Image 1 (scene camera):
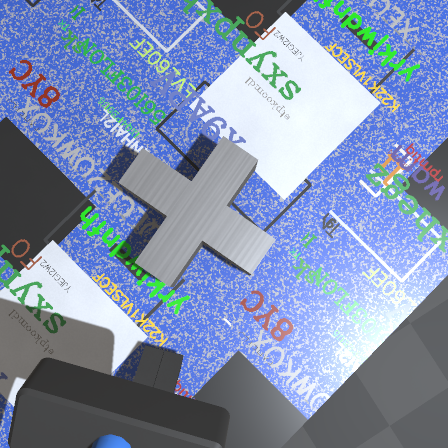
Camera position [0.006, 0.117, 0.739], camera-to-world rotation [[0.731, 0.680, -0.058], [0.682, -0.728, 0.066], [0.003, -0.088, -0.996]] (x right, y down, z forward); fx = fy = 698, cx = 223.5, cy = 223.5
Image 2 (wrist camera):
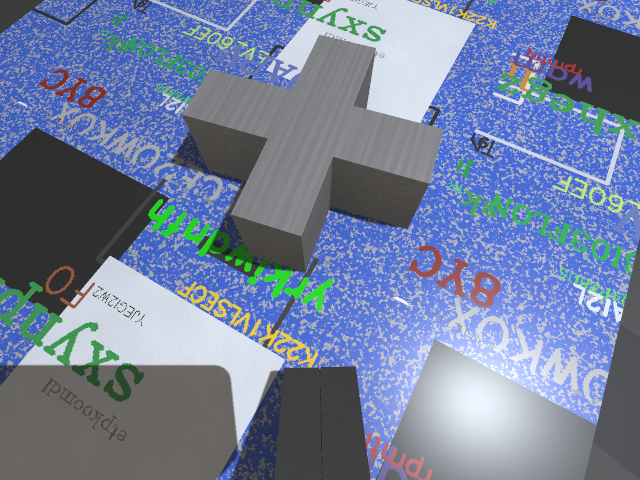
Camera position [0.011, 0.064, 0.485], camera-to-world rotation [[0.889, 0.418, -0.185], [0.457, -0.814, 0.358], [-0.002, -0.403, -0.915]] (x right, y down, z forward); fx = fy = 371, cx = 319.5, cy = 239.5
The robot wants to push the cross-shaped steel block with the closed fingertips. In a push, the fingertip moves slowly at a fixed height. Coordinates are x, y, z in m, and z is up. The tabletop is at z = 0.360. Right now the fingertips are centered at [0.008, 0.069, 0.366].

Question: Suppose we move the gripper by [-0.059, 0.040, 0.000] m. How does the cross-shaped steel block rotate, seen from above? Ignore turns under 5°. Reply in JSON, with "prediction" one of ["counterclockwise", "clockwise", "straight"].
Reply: {"prediction": "clockwise"}

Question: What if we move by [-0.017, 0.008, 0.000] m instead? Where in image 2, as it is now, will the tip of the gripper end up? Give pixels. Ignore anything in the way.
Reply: [284, 332]

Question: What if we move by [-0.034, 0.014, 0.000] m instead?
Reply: [248, 292]

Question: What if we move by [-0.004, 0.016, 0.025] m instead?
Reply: [332, 310]
